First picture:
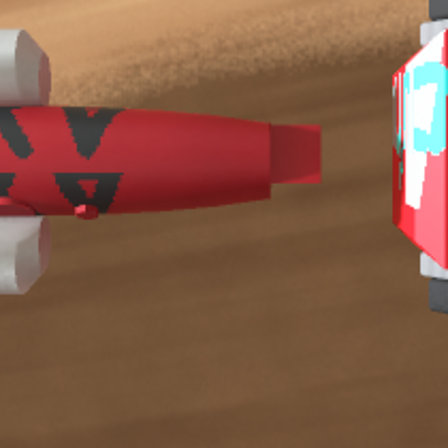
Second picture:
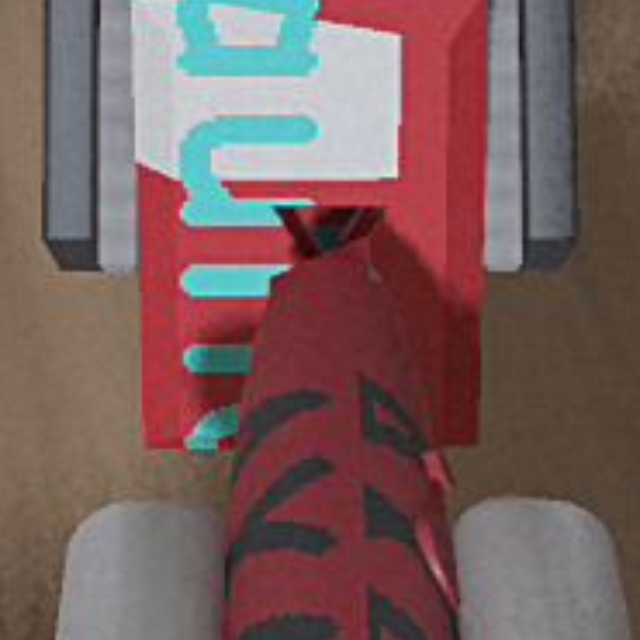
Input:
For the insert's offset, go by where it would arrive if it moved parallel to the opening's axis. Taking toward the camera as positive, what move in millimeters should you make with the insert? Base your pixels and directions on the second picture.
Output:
-2 mm
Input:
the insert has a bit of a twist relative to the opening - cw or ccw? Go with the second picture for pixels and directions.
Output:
ccw
